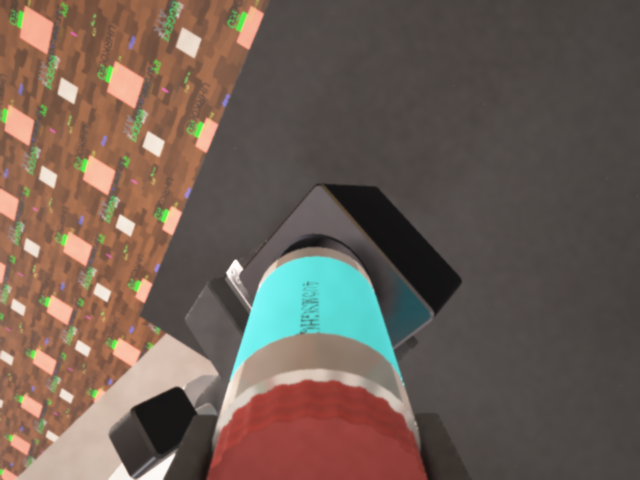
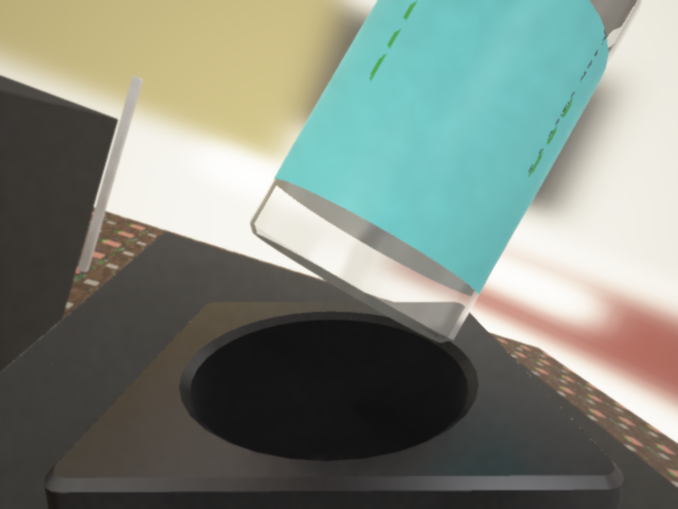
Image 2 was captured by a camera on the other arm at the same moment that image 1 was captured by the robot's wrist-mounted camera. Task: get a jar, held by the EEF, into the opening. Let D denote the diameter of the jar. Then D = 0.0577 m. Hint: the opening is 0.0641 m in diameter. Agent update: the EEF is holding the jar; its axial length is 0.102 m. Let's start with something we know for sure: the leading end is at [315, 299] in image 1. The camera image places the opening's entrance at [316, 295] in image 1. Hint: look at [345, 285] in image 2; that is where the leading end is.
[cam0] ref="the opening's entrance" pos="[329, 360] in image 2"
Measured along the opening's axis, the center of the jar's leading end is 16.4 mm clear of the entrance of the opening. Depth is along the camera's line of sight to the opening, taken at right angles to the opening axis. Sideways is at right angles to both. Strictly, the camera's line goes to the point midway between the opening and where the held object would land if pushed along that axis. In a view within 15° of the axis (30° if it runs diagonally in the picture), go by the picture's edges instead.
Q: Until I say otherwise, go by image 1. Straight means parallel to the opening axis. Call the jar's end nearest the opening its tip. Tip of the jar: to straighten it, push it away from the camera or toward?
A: Toward
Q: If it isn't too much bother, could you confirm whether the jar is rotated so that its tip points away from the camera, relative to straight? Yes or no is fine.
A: Yes
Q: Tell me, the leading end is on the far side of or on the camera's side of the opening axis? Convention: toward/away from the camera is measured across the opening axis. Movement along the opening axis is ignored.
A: camera's side
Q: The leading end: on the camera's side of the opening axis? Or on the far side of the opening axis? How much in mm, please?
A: camera's side, 9.0 mm
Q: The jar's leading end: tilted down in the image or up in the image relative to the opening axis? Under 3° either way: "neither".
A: up
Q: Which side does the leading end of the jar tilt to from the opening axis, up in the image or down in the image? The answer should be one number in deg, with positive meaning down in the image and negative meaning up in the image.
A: -25.7
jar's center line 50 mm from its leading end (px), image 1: [316, 365]
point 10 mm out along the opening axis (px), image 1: [307, 300]
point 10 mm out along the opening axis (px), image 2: [329, 321]
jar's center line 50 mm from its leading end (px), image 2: [442, 116]
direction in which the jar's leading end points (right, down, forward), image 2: [-0.50, 0.87, -0.02]
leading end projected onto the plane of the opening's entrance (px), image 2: [345, 345]
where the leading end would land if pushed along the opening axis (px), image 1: [331, 292]
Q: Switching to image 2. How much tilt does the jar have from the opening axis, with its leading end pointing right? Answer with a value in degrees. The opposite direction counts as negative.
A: -30.0
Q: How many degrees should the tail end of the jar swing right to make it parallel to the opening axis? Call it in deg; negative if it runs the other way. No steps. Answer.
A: -30.0
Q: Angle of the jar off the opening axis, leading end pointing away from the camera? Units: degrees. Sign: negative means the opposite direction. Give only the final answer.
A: -13.0
